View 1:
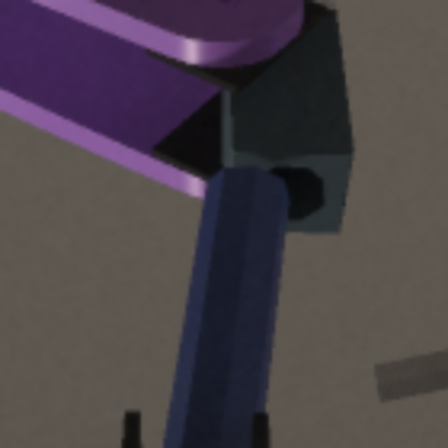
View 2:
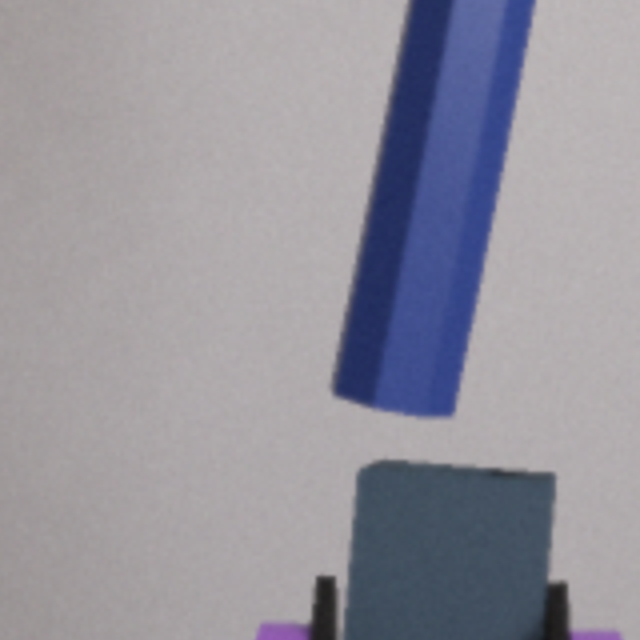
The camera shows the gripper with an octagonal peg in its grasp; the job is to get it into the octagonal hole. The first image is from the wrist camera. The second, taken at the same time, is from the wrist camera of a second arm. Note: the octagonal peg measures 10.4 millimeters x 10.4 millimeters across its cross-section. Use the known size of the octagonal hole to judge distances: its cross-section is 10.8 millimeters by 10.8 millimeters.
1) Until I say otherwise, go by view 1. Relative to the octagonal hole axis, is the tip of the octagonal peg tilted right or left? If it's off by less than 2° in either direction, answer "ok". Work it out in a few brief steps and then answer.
Tip at [248, 191]
30 mm back along its center line: [220, 389]
If it were straight, that would be at [254, 375]
The difference has a component of 34.9 px left
At about 8.61 px/mm, that's 34.9 / 8.61 = 4.1 mm
Its back end leans asin(4.1 / 30) = 8° that way, so its tip points right
Answer: Right

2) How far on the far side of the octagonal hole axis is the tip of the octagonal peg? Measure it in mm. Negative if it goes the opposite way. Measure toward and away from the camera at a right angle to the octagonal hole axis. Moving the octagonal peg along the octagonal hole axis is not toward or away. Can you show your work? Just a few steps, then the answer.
View 1: tip at [248, 191], octagonal hole at [287, 194]
View 2: tip at [391, 402], octagonal hole at [462, 470]
Let g be the gap along the axis, d the offset away from view 1's camera, and s the offset to the right in view 1
s ≈ -5.3 mm
In view 1 it looks -0.7 mm out along the axis: 0.72 g + 0.69 d + 0.01 s = -0.7
In view 2 it looks -6.6 mm across the axis (right is positive): 1.0 d - 0.05 s = -6.6
Solving: g = 5.7 mm, d = -6.9 mm
Answer: -6.9

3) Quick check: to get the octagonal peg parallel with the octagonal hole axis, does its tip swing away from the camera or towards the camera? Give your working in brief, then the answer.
If it were straight, the octagonal peg would be seen about 46° from end-on
It's seen about 53° from end-on
Its back end leans 53 - 46 = 7° away from the camera, so its tip points towards the camera
Answer: Away

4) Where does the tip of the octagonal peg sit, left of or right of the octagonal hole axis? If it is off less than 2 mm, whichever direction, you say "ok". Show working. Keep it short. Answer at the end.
Tip at [248, 191], octagonal hole at [287, 194]
Gap along the axis ≈ 5.6 mm
Pushed straight in, it lands at [247, 161]
Its miss has a component of 39.1 px left
Scale that way ≈ 7.34 px/mm
Offset = 39.1 / 7.34 = 5.3 mm
Answer: Left
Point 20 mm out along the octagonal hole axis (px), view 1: [294, 306]
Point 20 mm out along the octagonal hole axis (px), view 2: [481, 250]
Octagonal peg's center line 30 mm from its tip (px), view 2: [459, 62]
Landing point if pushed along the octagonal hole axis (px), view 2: [385, 467]
